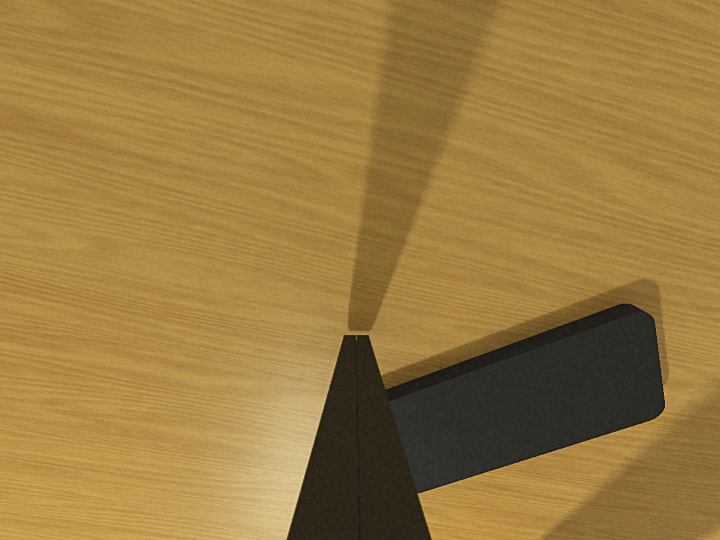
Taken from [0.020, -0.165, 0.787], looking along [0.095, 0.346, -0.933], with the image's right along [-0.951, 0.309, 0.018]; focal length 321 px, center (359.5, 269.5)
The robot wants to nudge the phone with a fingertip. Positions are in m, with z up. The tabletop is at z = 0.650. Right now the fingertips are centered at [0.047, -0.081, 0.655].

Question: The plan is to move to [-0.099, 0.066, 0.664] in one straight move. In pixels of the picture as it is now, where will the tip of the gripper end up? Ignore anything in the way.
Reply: [679, 490]

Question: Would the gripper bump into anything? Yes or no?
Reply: Yes
